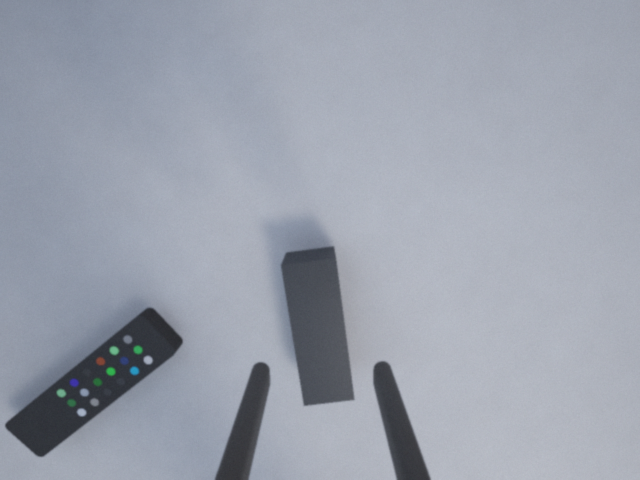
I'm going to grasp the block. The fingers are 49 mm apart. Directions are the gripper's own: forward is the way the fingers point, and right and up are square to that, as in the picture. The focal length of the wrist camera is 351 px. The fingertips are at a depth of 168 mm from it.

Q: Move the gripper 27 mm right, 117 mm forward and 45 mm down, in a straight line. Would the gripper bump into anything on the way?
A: Yes.

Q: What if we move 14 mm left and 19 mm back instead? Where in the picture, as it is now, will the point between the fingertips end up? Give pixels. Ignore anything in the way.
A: (290, 400)

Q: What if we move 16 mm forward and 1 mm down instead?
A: (321, 359)

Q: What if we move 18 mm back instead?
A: (322, 398)

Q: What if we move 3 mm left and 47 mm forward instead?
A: (316, 330)
